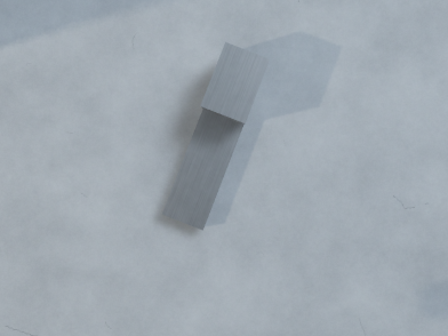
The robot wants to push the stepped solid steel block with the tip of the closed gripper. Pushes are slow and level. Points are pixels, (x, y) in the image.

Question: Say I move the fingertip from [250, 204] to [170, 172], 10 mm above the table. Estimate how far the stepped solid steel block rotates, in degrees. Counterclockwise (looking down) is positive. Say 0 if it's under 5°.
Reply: -36
